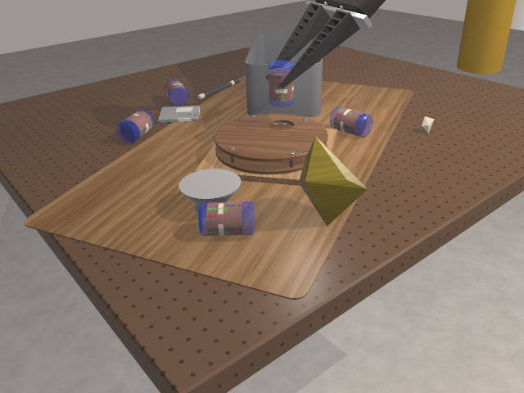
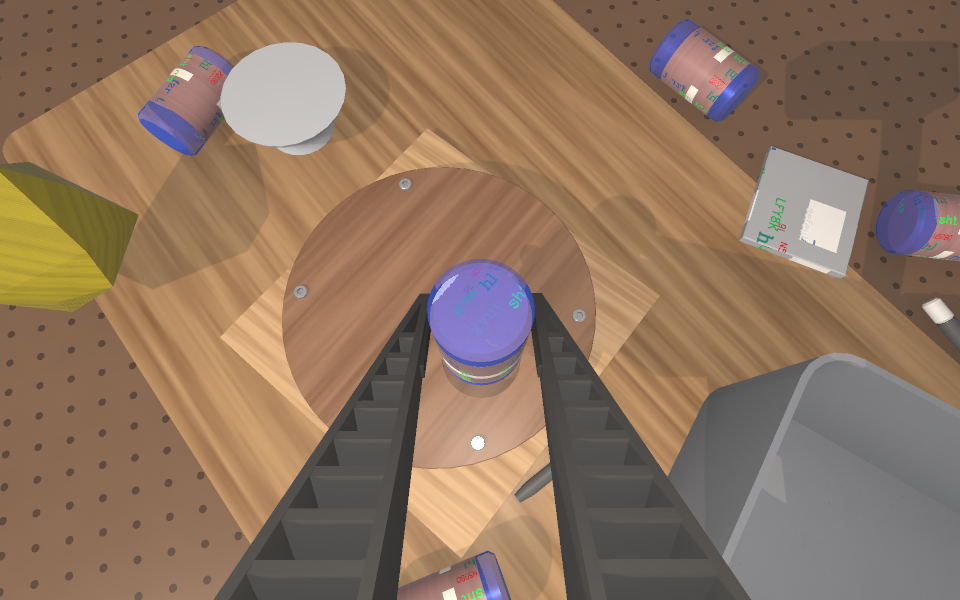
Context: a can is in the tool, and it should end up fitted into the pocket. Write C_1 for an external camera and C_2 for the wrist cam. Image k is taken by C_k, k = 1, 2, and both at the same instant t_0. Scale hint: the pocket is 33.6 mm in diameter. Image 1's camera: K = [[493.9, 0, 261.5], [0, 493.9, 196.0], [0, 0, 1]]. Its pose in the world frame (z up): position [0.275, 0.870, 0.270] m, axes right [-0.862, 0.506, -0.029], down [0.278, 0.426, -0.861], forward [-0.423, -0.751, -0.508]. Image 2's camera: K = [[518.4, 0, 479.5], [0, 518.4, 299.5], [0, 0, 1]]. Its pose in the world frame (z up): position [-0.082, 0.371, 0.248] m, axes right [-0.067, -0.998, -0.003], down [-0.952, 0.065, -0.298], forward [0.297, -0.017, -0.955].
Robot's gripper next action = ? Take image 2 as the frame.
It's lined up and straight, so push it straight in.
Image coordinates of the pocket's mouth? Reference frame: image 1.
x=281, y=124
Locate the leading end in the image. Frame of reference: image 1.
x=281, y=103
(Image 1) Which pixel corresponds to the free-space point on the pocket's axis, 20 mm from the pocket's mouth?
x=280, y=110
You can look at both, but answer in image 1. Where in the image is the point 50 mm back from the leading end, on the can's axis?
x=280, y=63
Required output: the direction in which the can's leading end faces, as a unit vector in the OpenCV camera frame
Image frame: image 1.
[0.03, 0.86, 0.51]
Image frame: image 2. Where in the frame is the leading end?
x=481, y=344
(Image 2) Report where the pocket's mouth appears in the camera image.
x=481, y=358
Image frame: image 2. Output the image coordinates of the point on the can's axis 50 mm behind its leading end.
x=480, y=307
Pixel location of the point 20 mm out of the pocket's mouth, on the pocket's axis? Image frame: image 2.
x=481, y=348
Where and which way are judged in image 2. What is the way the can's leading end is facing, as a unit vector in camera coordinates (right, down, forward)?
[0.00, 0.30, 0.95]
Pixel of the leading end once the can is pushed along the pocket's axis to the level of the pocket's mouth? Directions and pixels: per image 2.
x=481, y=359
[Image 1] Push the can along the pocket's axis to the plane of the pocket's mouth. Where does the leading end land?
x=281, y=124
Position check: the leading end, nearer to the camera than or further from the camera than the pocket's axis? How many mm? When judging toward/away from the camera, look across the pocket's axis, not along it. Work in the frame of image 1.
0 mm
